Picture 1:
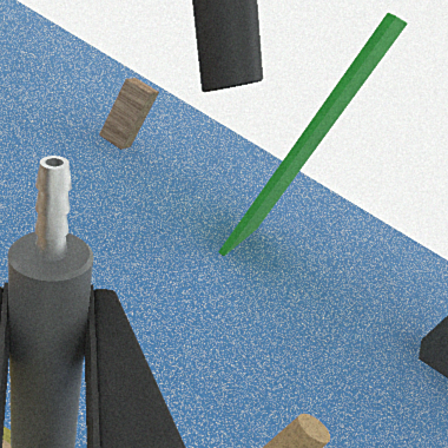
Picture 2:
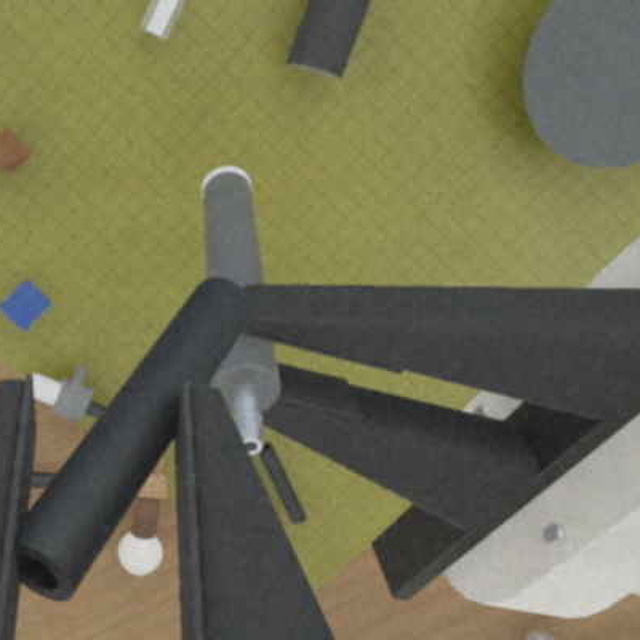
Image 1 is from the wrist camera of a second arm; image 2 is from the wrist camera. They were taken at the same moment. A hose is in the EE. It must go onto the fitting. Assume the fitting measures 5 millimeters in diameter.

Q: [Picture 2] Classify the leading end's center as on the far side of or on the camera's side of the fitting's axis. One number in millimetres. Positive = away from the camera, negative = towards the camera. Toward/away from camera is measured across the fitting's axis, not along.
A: -33.2
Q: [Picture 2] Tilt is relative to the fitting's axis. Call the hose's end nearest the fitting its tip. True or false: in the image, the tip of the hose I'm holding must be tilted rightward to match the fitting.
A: False
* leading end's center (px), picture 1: (232, 86)
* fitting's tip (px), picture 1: (54, 162)
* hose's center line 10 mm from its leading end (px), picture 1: (225, 17)
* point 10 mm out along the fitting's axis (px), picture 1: (57, 87)
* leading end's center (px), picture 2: (223, 302)
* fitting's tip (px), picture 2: (250, 446)
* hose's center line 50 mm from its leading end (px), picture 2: (41, 564)
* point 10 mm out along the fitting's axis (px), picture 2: (254, 489)
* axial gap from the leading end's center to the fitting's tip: 3.9 mm
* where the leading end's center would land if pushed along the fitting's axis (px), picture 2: (222, 287)
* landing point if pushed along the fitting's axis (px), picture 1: (226, 111)
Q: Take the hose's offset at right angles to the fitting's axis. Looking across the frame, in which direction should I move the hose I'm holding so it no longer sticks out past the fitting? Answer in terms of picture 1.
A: To the left.
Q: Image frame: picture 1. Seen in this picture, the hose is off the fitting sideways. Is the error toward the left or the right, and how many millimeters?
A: Toward the right, 23.3 mm
